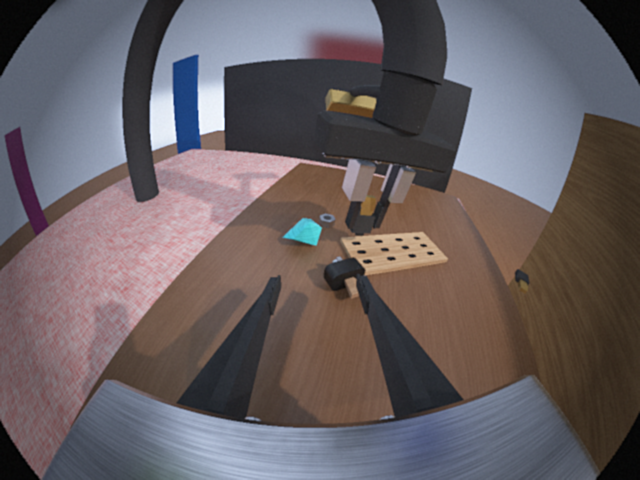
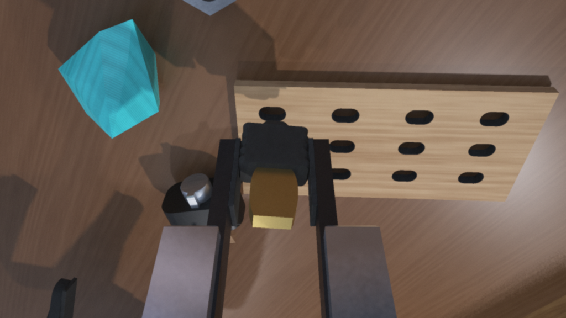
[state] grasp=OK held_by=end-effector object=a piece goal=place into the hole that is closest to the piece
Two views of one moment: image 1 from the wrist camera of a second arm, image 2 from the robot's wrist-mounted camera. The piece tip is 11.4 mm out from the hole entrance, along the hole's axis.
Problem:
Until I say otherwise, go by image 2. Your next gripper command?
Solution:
Swing the piece's tail end 2° left, pivoting on its tip. Turn it 6° counterclockwise, as seen from its tail end. Shift the piece 1.9 mm left and 1.5 mm farther from the camera. Then guide it straight in.
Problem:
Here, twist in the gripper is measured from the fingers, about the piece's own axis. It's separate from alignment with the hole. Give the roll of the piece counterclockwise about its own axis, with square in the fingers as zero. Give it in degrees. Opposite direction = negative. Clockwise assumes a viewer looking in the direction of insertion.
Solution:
-6
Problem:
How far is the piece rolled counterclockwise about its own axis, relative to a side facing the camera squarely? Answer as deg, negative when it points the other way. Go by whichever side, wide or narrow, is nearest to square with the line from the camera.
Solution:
-3
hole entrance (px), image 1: (356, 243)
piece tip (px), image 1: (359, 234)
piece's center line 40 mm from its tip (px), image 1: (367, 204)
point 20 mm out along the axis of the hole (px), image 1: (359, 229)
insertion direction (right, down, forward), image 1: [-0.08, 0.79, 0.61]
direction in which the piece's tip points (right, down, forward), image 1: [-0.13, 0.78, 0.61]
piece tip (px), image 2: (275, 127)
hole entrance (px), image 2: (272, 114)
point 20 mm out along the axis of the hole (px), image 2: (268, 142)
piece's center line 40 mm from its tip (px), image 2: (273, 199)
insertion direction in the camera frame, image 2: [0.04, -0.63, 0.78]
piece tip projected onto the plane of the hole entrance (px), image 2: (276, 111)
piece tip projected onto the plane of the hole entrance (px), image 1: (357, 242)
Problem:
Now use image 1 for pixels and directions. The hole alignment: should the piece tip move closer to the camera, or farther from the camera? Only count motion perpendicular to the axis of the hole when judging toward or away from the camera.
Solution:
closer
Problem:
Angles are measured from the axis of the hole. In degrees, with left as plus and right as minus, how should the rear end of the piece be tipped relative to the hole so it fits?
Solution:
+2°
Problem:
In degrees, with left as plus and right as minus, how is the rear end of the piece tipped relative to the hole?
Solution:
-2°
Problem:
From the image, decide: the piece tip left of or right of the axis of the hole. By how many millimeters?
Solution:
right, 1.1 mm
